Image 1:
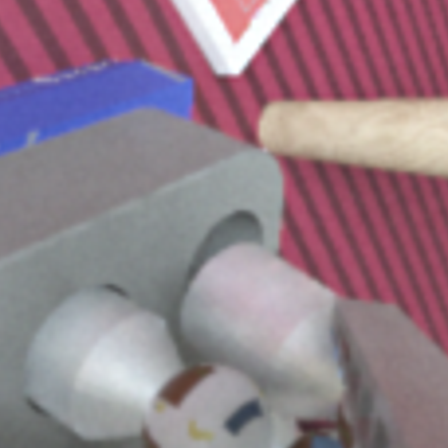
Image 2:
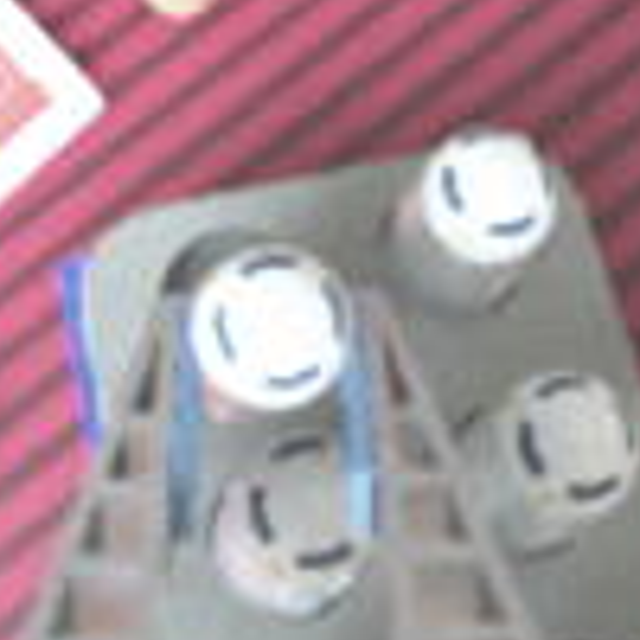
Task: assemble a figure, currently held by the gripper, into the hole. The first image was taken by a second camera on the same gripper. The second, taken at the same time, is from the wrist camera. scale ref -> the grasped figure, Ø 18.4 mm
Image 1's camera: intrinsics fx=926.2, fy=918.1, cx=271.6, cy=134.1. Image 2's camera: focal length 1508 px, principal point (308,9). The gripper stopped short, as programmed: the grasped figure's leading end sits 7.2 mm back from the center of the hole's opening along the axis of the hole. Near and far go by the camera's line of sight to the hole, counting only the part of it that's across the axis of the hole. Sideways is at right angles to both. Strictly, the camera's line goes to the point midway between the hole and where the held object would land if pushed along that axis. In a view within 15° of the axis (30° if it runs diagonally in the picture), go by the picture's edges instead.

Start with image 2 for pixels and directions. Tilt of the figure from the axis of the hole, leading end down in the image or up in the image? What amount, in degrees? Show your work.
Leading end at (238,348)
30 mm back along its center line: (267,329)
If it were straight, that would be at (255,284)
The difference has a component of 43.5 px down in the image
At about 9.04 px/mm, that's 43.5 / 9.04 = 4.8 mm
Its rear end leans asin(4.8 / 30) = 9° that way, so its leading end points up in the image
Answer: up, 9°
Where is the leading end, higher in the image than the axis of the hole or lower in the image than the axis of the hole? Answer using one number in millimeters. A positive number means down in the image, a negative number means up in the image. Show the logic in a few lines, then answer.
Leading end at (238,348), hole at (233,299)
Gap along the axis ≈ 7.2 mm
Pushed straight in, it lands at (235,361)
Its miss has a component of 62.3 px down in the image
Scale that way ≈ 7.47 px/mm
Offset = 62.3 / 7.47 = 8.3 mm
Answer: 8.3
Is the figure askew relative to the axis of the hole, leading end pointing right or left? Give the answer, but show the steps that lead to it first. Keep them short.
Leading end at (238,348)
30 mm back along its center line: (267,329)
If it were straight, that would be at (255,284)
The difference has a component of 12.5 px right
At about 9.15 px/mm, that's 12.5 / 9.15 = 1.4 mm
Its rear end leans asin(1.4 / 30) = 3° that way, so its leading end points left
Answer: left
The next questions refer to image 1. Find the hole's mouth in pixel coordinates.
(225,266)
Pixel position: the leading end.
(226,295)
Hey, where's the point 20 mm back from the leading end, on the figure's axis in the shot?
(318,362)
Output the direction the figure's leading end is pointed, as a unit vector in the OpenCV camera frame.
[-0.67, -0.35, 0.65]
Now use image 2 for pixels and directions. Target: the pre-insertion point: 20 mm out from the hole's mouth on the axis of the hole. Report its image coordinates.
(243,256)
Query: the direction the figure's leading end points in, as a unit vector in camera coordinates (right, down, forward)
[-0.15, 0.28, 0.95]
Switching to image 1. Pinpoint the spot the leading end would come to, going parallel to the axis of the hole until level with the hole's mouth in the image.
(192,277)
